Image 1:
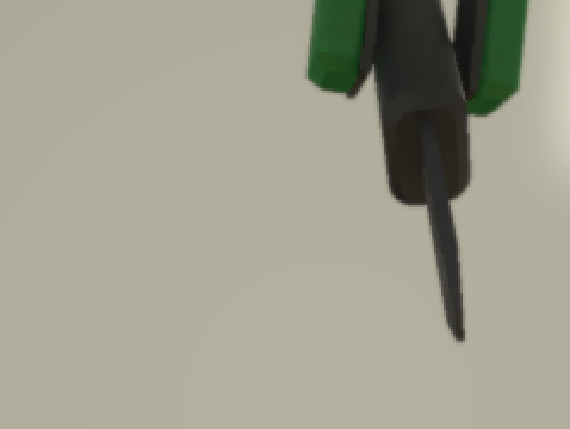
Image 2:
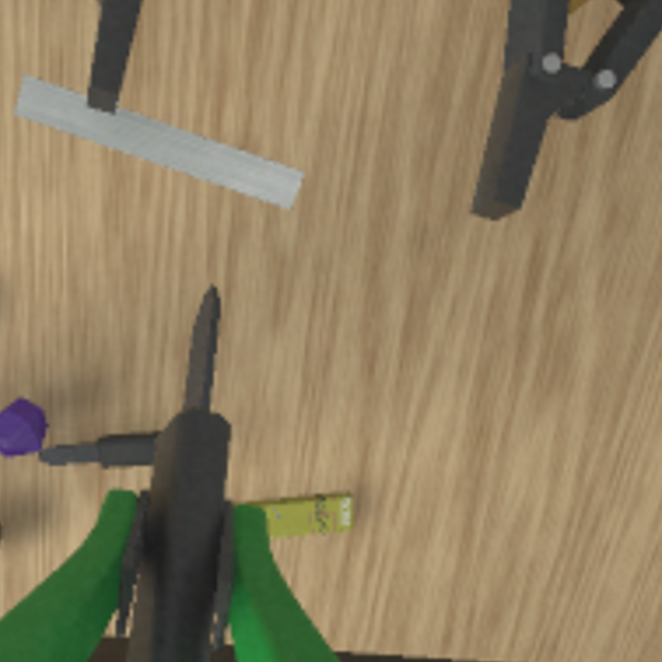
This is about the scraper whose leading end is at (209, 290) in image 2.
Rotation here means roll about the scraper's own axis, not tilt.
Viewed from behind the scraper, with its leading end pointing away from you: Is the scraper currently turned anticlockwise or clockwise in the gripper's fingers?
Clockwise
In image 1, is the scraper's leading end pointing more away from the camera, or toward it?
Toward
